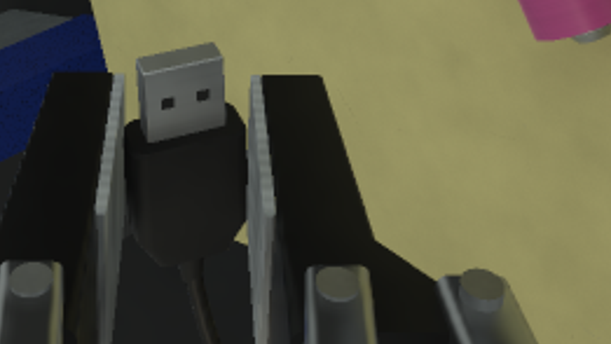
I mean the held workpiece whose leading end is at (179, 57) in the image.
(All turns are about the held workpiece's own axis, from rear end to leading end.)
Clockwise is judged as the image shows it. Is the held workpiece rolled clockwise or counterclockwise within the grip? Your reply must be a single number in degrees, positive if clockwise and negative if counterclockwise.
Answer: -17.8
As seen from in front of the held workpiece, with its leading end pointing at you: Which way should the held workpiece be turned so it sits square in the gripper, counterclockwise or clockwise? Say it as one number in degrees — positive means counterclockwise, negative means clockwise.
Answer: -17.8
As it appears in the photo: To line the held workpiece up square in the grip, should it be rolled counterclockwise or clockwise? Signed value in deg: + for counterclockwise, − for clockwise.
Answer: -17.8
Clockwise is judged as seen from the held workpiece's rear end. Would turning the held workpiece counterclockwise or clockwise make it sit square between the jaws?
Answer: counterclockwise
